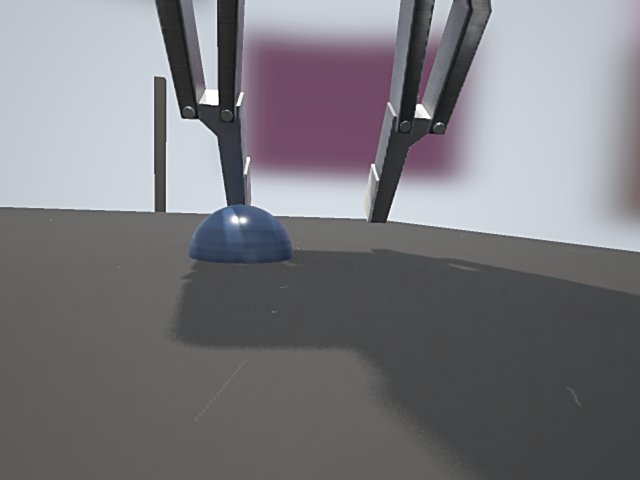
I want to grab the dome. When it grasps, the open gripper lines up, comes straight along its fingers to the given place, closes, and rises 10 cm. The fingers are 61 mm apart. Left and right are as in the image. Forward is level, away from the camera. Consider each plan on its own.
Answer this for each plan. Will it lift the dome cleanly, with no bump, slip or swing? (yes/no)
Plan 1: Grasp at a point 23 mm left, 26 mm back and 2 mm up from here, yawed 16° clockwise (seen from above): no
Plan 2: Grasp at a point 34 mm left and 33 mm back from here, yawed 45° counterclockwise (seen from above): no
